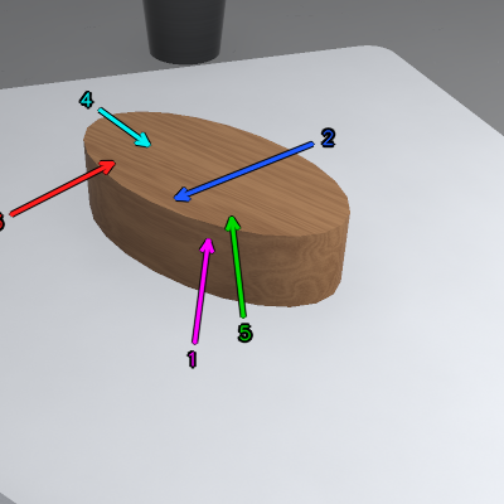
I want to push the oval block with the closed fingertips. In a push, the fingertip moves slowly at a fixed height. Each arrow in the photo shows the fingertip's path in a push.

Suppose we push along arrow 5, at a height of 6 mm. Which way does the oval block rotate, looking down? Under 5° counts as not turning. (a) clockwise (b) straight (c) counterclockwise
c

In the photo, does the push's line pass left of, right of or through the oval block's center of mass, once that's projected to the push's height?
Right of it

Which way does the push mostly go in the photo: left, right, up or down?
up

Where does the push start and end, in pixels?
From (243, 316) to (231, 218)
